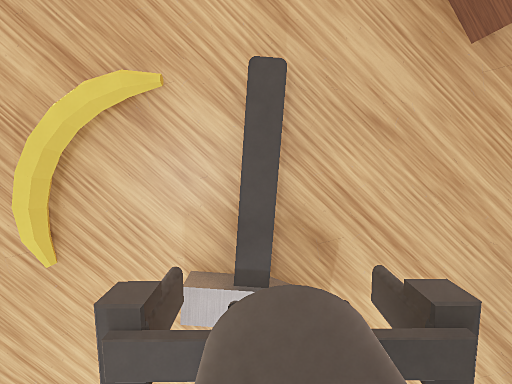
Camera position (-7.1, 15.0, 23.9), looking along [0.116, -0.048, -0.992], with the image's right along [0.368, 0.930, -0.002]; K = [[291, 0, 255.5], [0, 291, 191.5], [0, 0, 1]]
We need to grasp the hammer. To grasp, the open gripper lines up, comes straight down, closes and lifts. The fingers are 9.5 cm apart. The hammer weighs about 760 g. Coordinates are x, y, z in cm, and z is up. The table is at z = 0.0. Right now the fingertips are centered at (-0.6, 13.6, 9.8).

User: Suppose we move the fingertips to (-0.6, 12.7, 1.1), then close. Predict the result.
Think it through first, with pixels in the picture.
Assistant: Open fingertips: (200, 241) and (318, 240)
Their height above the table: 1.1 cm
Way in: clear.
The fingers overlap it by 1.2 cm from their tips.
Width at the pads: 2.9 cm
Once gripped, the pads press on it about 5° from head-on.
Weight: about 760 g
Center of mass: (246, 290), 4.1 cm horizontally from the middle of where it's gripped
That's more twist than the pads can resist.
Answer: It swings in the fingers, since they grip too far from its center of mass.
